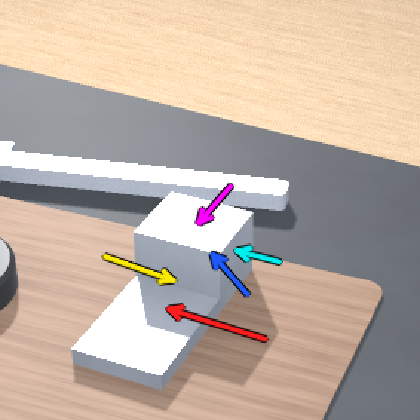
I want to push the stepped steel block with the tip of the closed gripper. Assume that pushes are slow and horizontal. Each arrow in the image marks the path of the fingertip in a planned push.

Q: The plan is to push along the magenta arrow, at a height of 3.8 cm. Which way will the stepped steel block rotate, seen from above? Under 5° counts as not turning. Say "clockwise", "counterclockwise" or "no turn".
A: no turn
